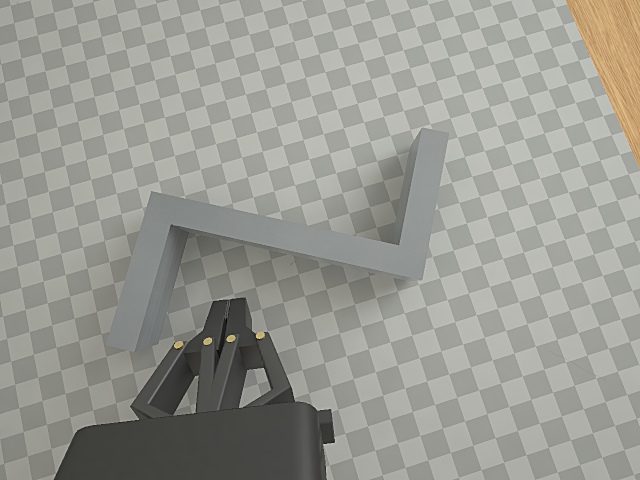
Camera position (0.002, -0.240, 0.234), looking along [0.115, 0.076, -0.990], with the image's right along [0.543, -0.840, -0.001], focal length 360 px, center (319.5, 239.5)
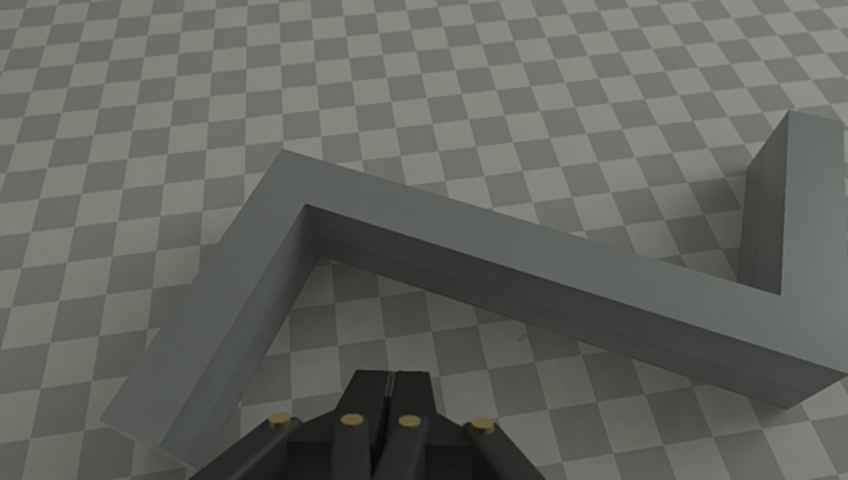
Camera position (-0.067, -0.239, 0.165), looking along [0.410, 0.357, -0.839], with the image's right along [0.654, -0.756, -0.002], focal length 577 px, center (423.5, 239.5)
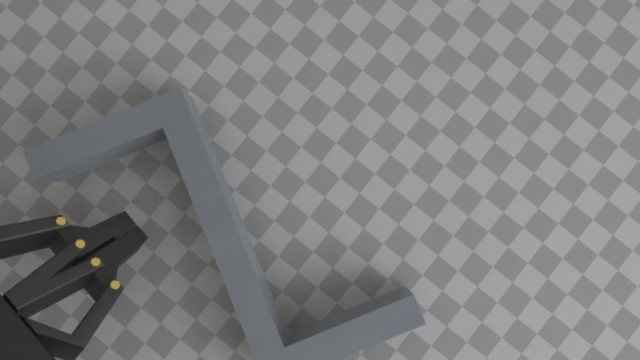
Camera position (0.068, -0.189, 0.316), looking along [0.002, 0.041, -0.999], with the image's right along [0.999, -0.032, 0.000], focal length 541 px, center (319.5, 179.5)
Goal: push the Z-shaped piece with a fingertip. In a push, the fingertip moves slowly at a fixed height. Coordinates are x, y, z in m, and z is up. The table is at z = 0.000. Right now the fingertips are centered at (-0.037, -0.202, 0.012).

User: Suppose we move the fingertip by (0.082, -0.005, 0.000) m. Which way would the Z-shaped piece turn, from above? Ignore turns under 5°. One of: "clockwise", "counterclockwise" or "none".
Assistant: none

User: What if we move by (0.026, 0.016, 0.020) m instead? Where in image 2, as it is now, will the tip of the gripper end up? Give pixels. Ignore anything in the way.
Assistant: (410, 267)

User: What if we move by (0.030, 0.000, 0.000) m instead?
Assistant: (462, 327)

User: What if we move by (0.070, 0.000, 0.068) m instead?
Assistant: (596, 66)

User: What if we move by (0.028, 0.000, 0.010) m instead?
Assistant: (461, 315)
